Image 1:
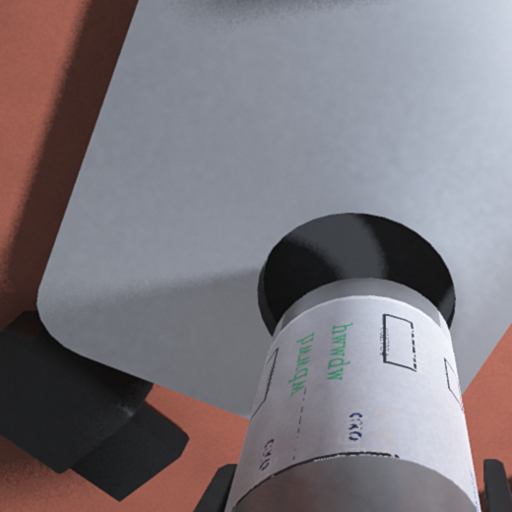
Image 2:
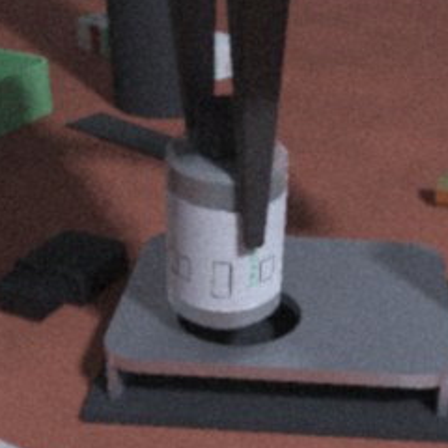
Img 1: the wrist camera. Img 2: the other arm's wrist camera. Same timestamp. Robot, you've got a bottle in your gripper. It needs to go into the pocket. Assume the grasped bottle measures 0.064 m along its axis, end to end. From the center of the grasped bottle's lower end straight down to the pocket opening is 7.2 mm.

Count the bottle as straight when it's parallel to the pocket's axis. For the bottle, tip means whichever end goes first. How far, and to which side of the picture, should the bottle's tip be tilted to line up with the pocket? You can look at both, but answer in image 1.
6° to the right

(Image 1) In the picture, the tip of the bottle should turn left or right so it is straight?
right

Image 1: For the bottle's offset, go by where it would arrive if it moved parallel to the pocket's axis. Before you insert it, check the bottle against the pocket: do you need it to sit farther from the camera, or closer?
Closer

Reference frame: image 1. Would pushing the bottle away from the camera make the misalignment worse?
Yes

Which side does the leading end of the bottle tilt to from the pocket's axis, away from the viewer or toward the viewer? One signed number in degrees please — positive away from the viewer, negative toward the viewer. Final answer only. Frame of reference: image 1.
1

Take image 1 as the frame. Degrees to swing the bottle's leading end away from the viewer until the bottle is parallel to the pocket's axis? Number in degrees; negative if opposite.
-1

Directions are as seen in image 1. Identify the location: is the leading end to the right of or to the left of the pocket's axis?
right

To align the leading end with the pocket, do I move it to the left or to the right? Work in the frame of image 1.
left
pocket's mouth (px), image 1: (357, 301)
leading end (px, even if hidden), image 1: (362, 348)
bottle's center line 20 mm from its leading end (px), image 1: (359, 427)
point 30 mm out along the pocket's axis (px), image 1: (330, 413)
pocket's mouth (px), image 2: (239, 312)
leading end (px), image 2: (223, 299)
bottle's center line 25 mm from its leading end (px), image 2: (225, 230)
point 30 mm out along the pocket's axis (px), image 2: (238, 227)
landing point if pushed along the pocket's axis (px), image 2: (224, 319)
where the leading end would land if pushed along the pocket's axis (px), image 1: (367, 325)

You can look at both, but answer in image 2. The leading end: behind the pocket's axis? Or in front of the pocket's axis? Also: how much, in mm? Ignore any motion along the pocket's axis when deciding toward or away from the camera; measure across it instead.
3.8 mm in front
